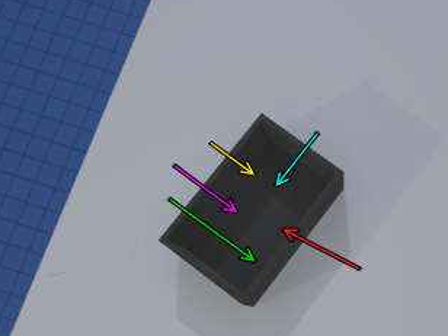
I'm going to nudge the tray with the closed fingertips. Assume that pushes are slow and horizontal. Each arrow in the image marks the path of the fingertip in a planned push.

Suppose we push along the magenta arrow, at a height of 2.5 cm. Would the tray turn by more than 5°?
Yes
